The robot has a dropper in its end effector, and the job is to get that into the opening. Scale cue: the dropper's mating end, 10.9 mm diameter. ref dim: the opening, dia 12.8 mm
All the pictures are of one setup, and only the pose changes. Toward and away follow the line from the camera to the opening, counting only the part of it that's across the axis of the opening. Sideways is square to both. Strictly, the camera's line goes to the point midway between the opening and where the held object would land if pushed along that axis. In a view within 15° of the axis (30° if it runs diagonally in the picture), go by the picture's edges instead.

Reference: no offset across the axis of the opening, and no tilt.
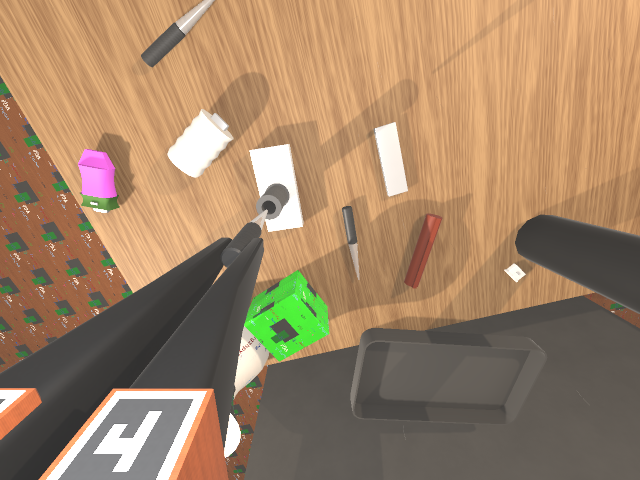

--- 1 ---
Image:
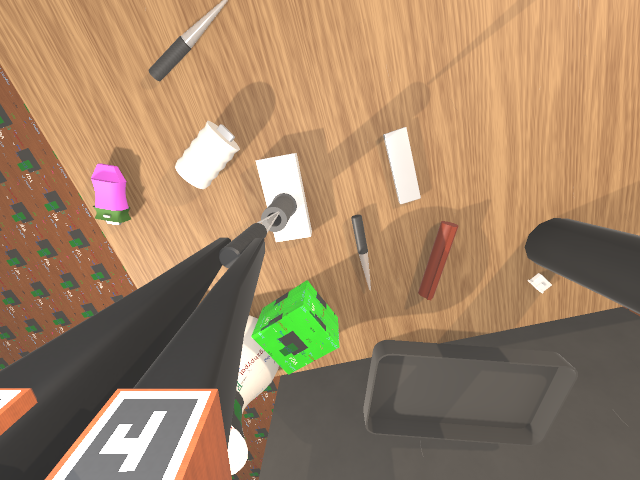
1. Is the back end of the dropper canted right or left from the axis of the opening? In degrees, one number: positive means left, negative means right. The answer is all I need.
4
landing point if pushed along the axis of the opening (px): (278, 212)

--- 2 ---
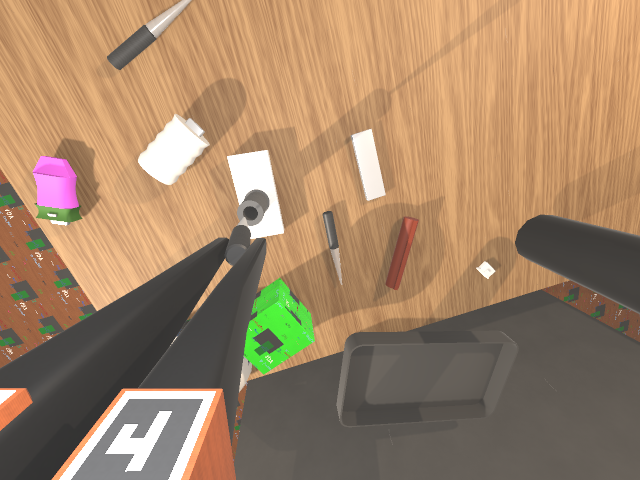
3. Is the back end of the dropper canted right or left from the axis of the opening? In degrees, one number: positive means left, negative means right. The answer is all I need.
-4
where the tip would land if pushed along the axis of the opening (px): (245, 216)

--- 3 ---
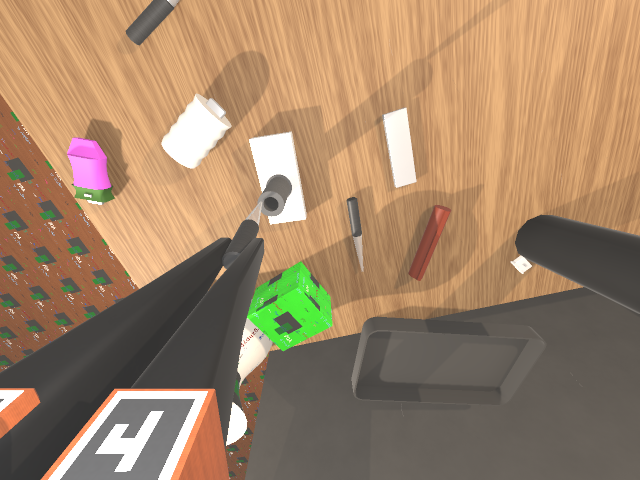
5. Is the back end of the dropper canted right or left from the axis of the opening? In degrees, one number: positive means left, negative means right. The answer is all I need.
-2
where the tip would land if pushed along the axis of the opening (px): (261, 201)

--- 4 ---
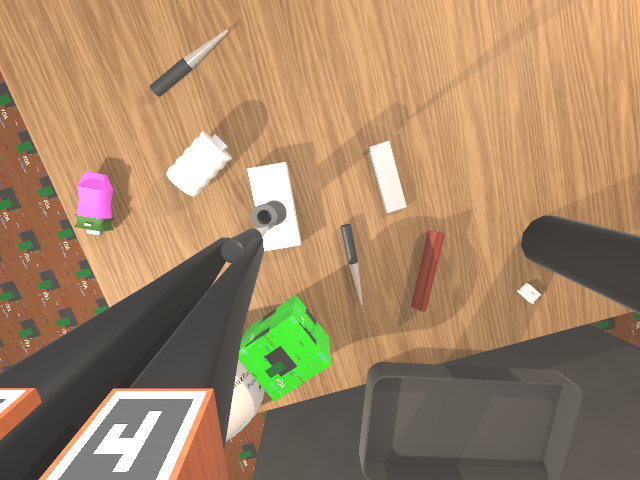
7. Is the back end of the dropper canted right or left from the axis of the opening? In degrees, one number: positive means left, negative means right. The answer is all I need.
0
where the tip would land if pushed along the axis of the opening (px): (267, 227)

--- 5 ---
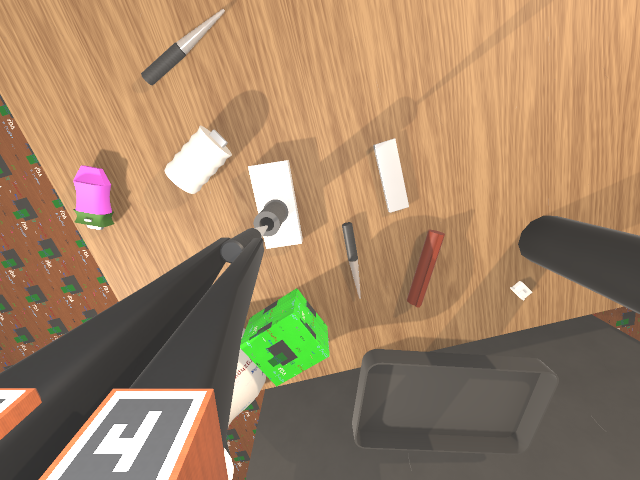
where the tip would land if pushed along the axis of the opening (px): (266, 226)

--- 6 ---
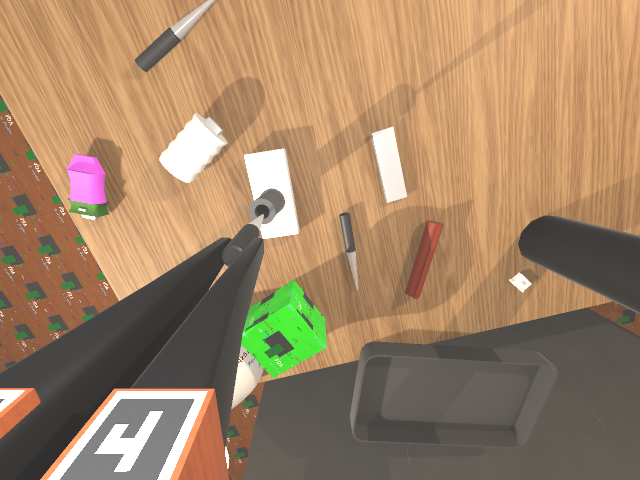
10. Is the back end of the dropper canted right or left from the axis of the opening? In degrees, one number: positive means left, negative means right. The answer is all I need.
-2
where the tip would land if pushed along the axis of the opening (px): (262, 215)

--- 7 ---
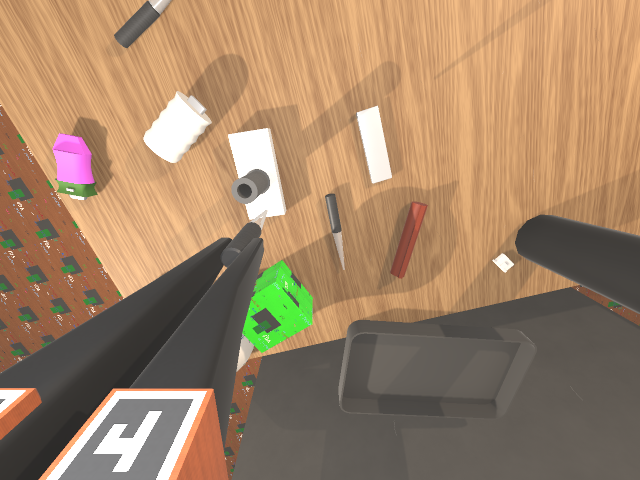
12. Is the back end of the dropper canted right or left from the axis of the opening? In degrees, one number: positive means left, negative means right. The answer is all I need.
0
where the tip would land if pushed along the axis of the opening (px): (268, 207)
